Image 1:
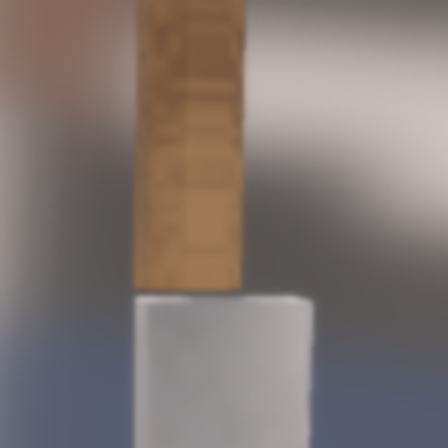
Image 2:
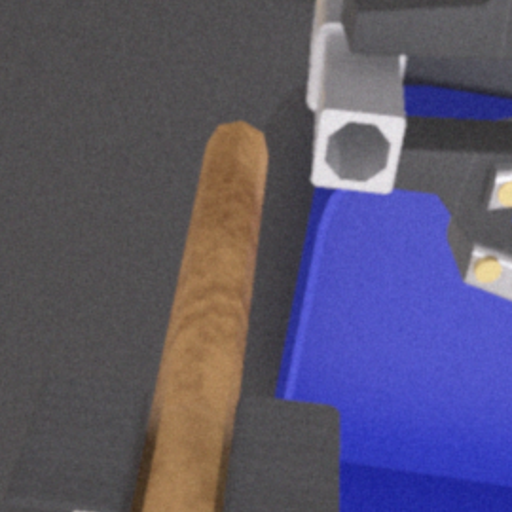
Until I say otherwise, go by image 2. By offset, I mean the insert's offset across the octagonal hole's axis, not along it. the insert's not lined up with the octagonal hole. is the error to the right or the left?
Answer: to the left
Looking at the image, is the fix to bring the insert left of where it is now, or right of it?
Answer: The fix is to bring it right.
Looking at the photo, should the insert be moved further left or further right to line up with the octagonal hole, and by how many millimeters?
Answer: Further right, 16.8 mm
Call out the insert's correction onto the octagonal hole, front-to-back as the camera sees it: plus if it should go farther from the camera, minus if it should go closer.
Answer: -0.7 mm
